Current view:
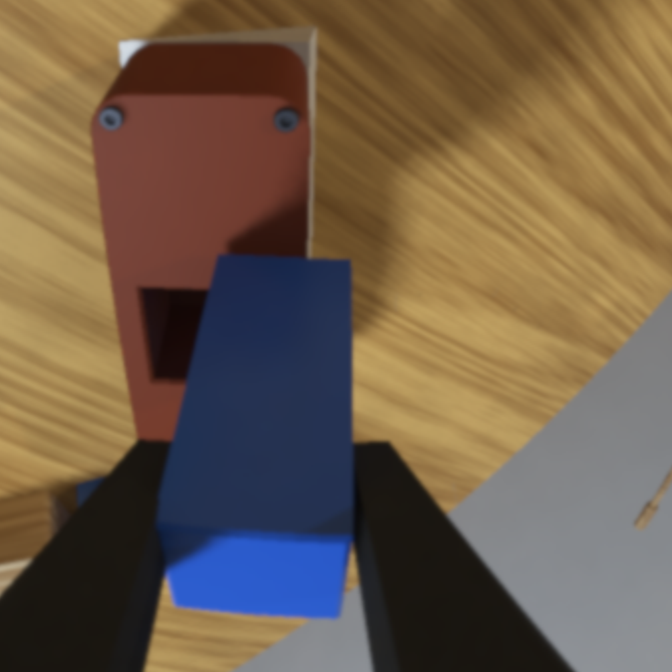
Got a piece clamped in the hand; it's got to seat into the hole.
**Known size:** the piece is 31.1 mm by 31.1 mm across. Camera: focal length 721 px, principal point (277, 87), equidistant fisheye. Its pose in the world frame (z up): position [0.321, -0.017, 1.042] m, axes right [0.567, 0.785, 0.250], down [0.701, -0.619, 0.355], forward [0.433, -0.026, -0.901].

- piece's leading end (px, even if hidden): (284, 305)
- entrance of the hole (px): (208, 340)
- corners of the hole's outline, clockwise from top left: (140, 289), (270, 292), (271, 385), (153, 380)
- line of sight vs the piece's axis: 40.4 degrees
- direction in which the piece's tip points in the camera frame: [0.08, -0.39, 0.92]
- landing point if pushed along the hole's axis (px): (284, 298)
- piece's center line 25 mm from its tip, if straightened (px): (283, 375)
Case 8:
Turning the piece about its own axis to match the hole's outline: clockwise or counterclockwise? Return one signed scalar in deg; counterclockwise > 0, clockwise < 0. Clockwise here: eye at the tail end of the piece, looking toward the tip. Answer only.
0.0
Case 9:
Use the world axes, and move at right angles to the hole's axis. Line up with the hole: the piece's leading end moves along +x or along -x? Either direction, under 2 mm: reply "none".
none
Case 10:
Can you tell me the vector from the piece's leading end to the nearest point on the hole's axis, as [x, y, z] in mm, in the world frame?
[0.7, -23.9, -5.3]
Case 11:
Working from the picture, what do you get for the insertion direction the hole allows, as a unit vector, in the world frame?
[0.16, 0.22, -0.96]
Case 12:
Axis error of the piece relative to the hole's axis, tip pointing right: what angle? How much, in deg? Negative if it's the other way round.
3.1
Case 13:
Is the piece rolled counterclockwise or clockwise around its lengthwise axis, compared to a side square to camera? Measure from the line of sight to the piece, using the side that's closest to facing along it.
counterclockwise
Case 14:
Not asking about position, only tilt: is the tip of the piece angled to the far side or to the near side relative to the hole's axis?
near side
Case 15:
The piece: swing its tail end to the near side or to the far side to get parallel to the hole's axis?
near side
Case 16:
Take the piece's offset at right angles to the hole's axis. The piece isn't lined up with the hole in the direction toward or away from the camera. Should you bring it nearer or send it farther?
Farther
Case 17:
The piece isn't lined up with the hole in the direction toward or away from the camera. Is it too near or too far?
Too near
